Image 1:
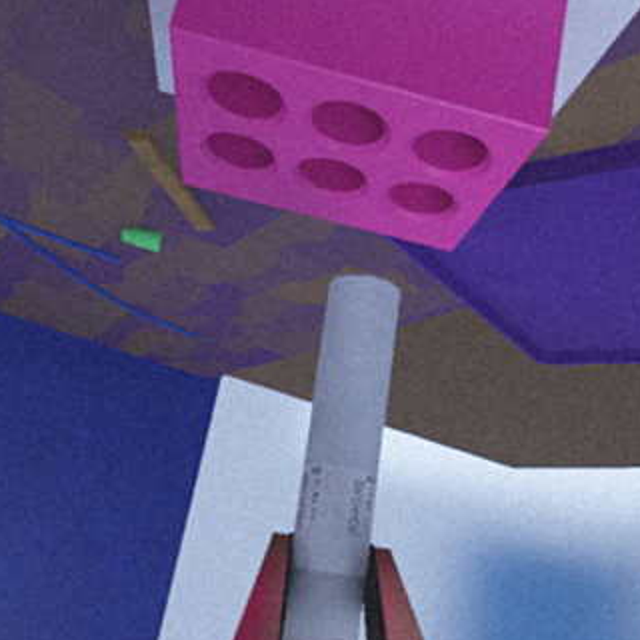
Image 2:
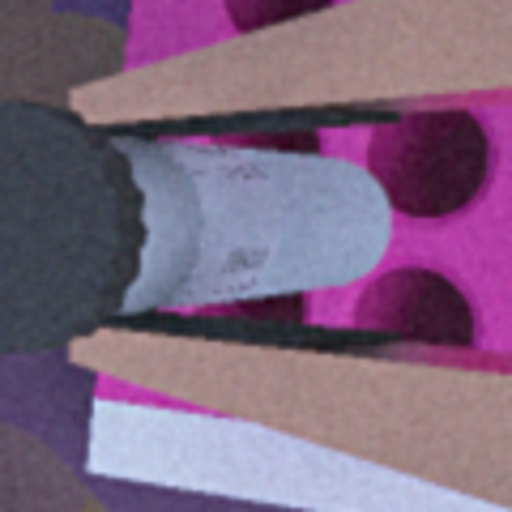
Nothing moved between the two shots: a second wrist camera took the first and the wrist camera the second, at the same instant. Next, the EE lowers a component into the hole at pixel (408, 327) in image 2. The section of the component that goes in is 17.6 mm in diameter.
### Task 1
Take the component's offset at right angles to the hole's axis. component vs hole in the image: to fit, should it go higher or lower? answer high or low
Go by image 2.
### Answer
low
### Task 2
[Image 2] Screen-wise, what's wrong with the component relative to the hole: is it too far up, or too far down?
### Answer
It's too far up on the screen.
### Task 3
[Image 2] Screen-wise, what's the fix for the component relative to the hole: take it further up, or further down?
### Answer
Take it further down on the screen.
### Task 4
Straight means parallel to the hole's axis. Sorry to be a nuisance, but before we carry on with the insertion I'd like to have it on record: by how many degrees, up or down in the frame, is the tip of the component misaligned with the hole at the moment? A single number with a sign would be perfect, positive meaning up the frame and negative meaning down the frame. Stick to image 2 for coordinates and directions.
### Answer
+3°
